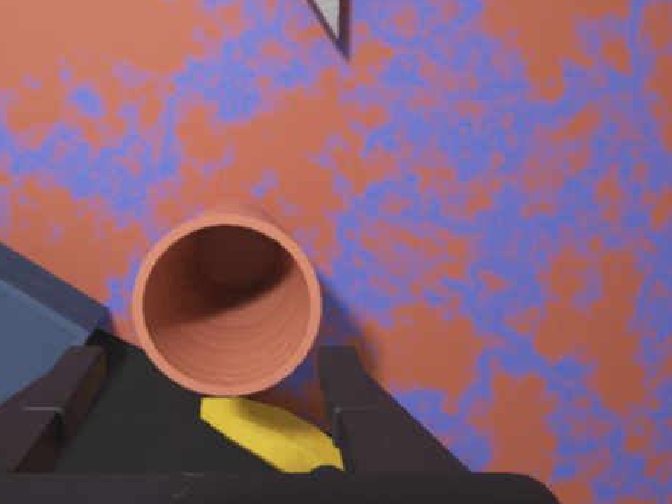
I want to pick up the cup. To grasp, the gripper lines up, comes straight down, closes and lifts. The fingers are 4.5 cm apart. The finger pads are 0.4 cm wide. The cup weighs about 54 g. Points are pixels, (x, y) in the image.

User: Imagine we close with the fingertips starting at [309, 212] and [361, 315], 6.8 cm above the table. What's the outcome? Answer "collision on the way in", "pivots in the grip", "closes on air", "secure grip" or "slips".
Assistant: closes on air
